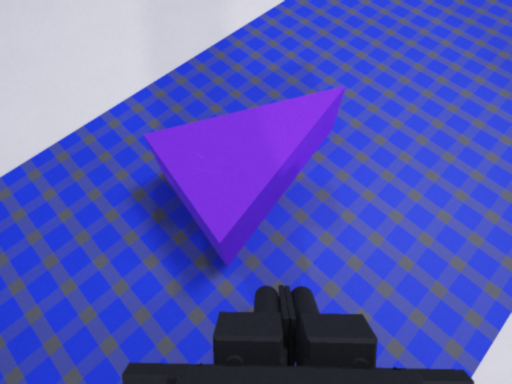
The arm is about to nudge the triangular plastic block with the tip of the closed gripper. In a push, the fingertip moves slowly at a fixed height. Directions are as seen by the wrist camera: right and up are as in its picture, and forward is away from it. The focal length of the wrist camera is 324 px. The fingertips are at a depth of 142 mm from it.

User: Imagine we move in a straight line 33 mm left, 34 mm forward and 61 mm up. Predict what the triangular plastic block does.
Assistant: It slides, and turns clockwise by about 45° (seen from above).

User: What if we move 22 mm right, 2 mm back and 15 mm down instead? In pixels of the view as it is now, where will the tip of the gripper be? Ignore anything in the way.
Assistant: [336, 344]

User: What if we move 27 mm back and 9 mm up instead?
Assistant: [289, 308]
